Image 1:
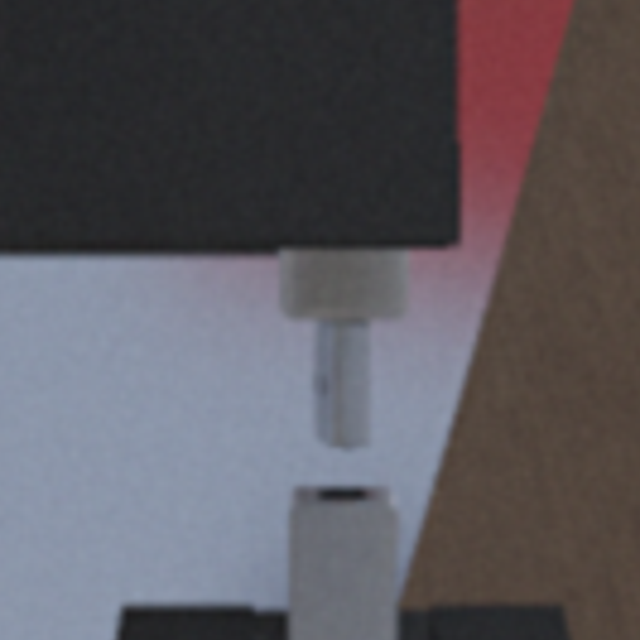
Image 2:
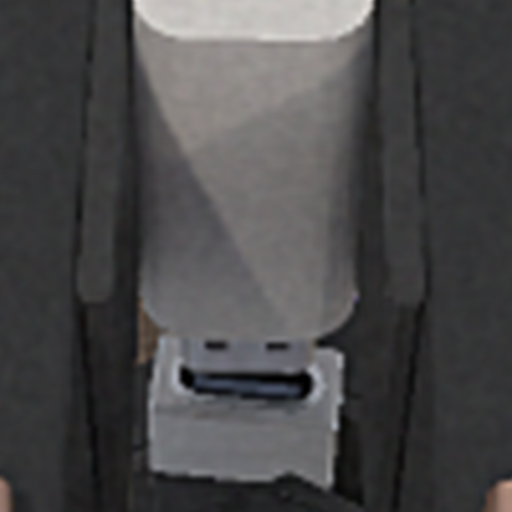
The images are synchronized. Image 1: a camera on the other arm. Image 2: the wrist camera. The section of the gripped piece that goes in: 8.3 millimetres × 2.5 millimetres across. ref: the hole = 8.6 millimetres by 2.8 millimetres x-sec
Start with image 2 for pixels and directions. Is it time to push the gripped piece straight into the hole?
No. Turn the gripped piece 5.9° clockwise, as seen from its tail end. Then push it straight in.

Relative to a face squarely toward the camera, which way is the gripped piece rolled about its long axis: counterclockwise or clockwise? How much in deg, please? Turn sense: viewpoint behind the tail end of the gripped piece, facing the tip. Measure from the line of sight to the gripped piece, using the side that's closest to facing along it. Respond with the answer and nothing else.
counterclockwise, 0.5°
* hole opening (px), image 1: (342, 494)
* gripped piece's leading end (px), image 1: (342, 443)
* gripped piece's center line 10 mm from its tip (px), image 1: (342, 264)
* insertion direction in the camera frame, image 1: [0.00, 1.00, -0.01]
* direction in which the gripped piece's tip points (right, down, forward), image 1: [0.00, 1.00, -0.01]
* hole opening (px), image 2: (246, 380)
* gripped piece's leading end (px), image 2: (247, 357)
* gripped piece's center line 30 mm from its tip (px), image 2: (252, 57)
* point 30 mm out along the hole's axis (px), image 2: (251, 91)
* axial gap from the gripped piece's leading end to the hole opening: 2.8 mm
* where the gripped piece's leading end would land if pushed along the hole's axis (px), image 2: (246, 380)
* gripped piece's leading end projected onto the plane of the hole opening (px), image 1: (342, 494)
